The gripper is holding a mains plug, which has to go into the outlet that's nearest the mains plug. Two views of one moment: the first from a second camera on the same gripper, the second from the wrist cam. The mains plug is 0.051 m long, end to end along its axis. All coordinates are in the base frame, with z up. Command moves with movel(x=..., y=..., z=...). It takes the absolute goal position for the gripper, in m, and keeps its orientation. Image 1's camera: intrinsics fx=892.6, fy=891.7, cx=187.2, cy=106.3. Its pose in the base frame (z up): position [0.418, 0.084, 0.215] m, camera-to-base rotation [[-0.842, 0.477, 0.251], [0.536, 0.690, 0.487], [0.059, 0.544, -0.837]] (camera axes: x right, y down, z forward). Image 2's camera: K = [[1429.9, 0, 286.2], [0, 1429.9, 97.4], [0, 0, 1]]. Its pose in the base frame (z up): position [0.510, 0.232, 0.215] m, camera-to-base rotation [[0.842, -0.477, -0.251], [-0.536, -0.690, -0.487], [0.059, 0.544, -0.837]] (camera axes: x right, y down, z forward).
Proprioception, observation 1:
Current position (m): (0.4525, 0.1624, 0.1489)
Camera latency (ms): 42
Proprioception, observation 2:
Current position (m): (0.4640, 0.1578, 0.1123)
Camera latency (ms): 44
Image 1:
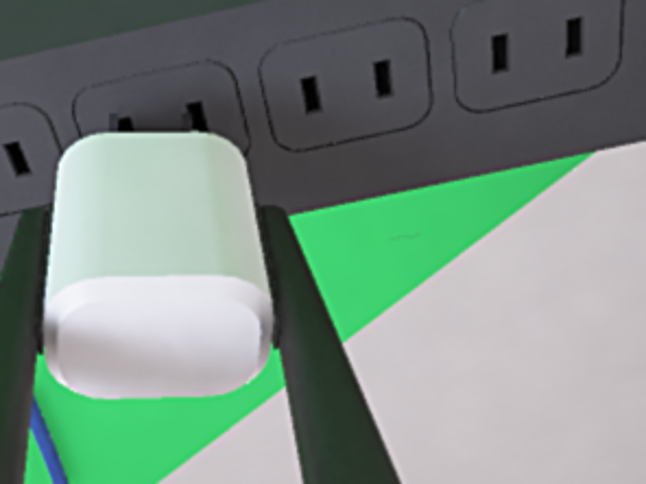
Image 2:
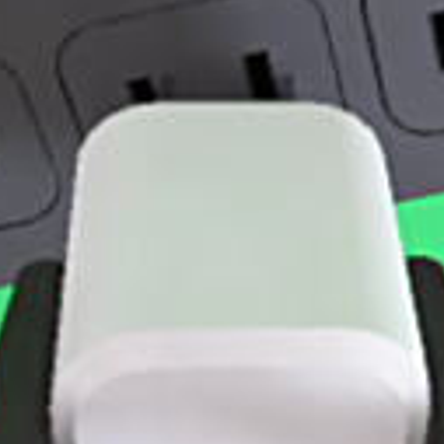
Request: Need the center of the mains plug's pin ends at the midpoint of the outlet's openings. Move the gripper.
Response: movel(x=0.4623, y=0.1594, z=0.1121)

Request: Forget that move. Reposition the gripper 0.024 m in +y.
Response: movel(x=0.4640, y=0.1818, z=0.1123)

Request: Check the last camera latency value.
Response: 44 ms

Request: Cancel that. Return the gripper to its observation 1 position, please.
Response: movel(x=0.4525, y=0.1624, z=0.1489)
